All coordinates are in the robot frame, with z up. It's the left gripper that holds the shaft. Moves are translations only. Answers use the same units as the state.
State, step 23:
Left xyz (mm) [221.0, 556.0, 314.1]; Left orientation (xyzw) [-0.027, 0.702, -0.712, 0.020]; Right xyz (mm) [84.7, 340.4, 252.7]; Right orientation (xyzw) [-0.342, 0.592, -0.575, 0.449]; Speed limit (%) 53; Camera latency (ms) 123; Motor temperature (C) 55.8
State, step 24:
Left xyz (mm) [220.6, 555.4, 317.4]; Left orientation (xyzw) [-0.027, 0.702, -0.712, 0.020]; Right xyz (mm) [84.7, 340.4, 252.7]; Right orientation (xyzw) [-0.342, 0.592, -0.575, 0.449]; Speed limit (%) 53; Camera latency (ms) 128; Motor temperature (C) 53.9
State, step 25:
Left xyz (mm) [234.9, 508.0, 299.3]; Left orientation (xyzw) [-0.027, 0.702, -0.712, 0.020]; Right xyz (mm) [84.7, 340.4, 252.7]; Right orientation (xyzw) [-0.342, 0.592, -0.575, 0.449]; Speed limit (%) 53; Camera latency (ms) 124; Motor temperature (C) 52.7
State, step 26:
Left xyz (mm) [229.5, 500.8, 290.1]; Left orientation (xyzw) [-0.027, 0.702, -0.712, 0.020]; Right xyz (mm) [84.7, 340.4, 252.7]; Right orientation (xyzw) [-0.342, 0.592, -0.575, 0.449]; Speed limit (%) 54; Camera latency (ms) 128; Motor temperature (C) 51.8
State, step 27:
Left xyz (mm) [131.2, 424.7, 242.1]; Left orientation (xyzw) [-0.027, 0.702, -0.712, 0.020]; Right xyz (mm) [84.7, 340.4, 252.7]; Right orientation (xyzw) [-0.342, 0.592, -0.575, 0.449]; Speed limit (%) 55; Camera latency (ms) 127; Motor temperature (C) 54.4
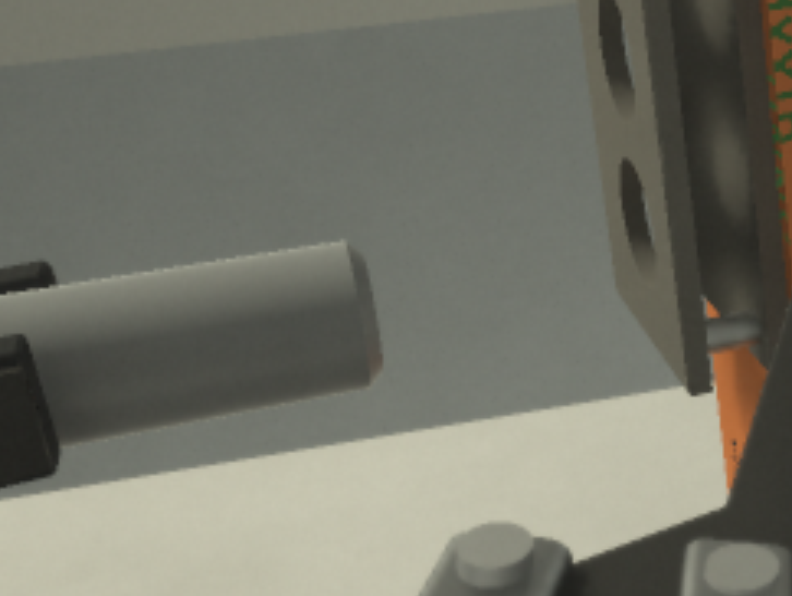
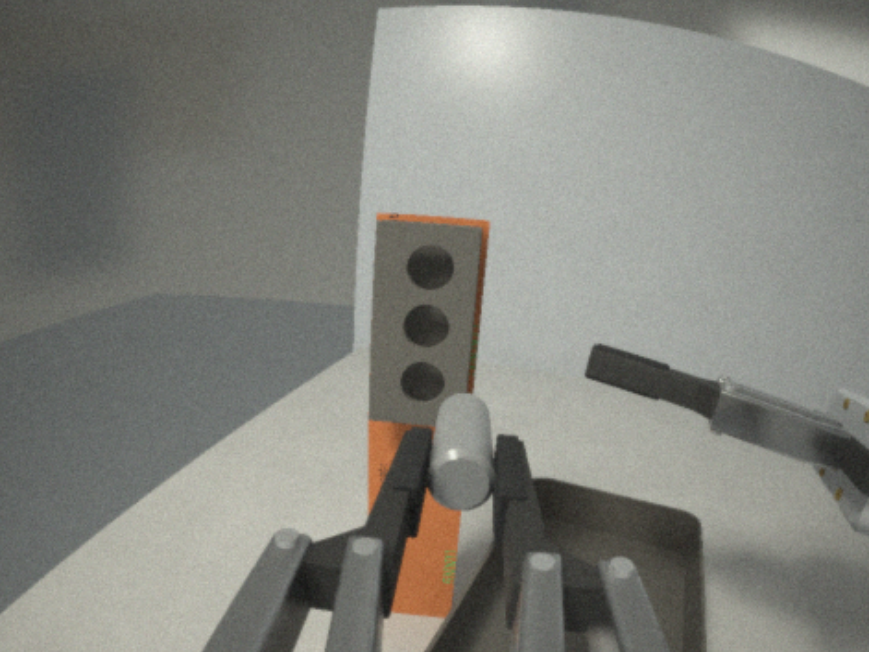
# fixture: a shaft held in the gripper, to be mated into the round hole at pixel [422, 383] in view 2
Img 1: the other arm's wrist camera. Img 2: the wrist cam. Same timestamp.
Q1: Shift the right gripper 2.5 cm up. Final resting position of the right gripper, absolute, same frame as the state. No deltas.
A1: [84.7, 340.4, 277.7]
